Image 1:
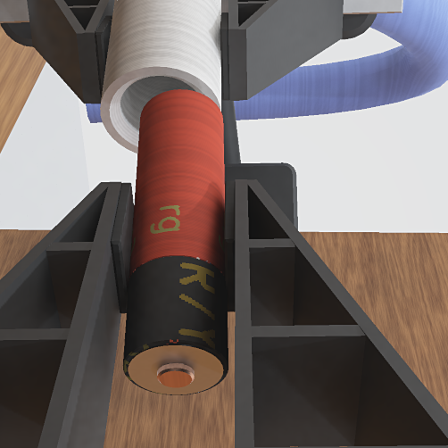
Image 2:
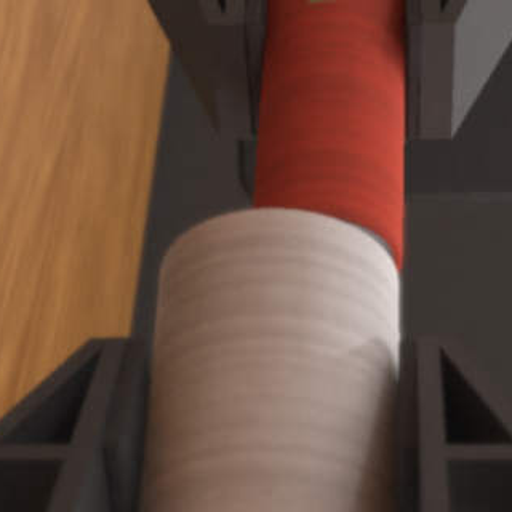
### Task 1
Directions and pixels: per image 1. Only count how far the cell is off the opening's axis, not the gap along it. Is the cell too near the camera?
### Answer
Yes
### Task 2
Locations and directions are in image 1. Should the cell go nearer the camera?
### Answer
No
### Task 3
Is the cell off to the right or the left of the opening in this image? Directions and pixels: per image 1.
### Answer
The right
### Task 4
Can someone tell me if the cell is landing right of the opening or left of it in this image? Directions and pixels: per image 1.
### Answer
It's landing right of it.
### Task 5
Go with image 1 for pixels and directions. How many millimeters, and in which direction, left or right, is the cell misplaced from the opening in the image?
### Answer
3.7 mm, right
